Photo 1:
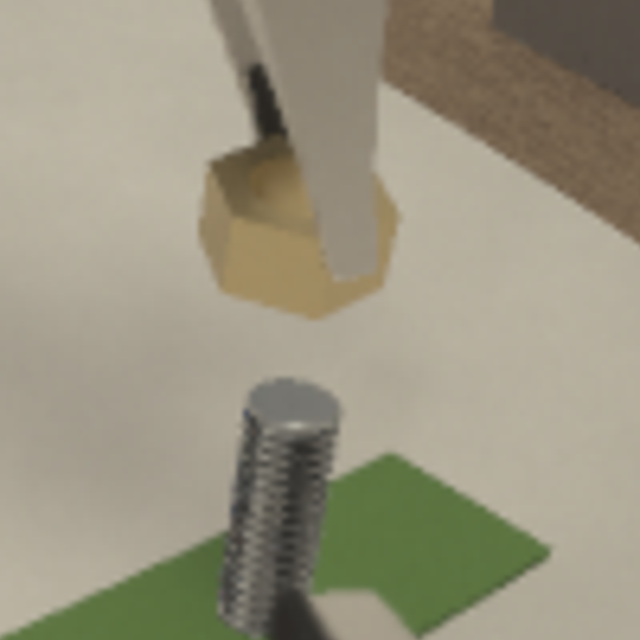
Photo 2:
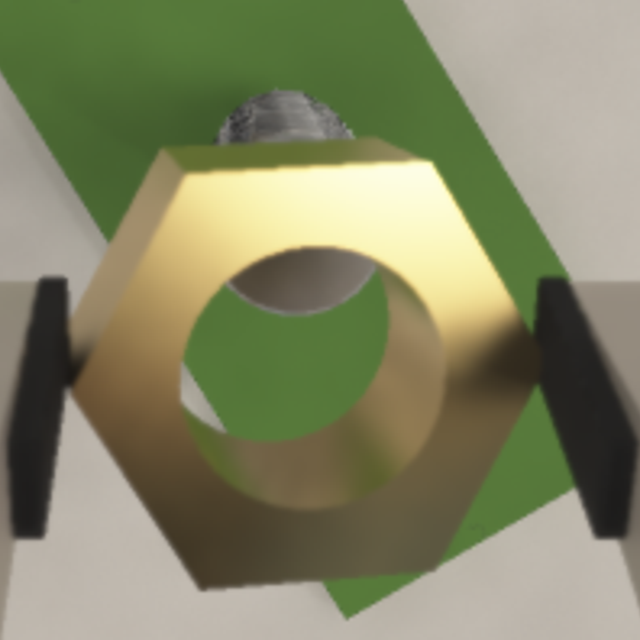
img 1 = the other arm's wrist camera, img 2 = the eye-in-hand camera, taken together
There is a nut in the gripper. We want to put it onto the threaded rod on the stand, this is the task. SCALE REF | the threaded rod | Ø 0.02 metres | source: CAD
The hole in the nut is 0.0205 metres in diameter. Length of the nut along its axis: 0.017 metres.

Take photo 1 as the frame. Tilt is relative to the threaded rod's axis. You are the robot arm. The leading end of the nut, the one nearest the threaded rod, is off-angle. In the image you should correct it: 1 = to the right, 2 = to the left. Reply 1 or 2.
1
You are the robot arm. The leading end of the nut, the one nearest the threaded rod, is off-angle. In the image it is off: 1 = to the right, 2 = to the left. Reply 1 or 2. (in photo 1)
2
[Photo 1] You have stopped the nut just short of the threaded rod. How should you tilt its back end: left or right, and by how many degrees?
Left, 3°
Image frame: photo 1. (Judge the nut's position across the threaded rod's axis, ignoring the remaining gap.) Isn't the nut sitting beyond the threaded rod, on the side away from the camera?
Yes
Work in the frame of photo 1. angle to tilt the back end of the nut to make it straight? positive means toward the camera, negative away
-9°
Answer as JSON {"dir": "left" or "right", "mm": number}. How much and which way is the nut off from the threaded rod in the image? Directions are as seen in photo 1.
{"dir": "left", "mm": 4}
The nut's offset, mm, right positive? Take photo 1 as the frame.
-4 mm
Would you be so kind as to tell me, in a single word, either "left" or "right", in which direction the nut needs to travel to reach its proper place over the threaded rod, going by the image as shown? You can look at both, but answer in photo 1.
right
